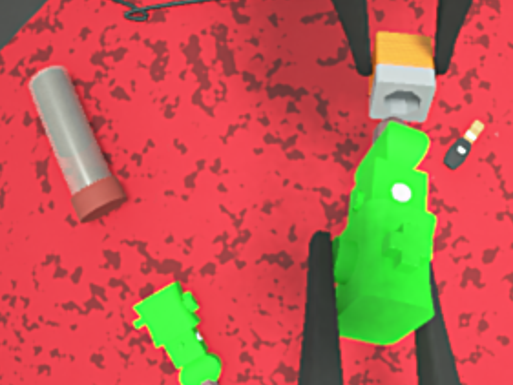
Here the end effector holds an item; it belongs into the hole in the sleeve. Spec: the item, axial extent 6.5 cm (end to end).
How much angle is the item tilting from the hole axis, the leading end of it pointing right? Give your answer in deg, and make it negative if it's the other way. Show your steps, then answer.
Leading end at (393, 123)
50 mm back along its center line: (381, 267)
If it were straight, that would be at (397, 274)
The difference has a component of 15.5 px left
At about 3.81 px/mm, that's 15.5 / 3.81 = 4.1 mm
Its tail end leans asin(4.1 / 50) = 5° that way, so its leading end points right
=> 5
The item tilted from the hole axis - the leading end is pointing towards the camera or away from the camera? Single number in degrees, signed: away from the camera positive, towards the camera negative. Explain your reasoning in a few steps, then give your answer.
Leading end at (393, 123)
50 mm back along its center line: (381, 267)
If it were straight, that would be at (397, 274)
The difference has a component of 5.8 px towards the camera
At about 1.49 px/mm, that's 5.8 / 1.49 = 3.9 mm
Its tail end leans asin(3.9 / 50) = 4° that way, so its leading end points away from the camera
=> 4
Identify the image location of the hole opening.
(401, 102)
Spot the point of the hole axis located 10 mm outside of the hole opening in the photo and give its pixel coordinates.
(402, 127)
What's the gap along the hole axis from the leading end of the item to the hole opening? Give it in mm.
8.5 mm
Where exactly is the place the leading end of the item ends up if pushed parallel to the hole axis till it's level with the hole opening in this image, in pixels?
(392, 101)
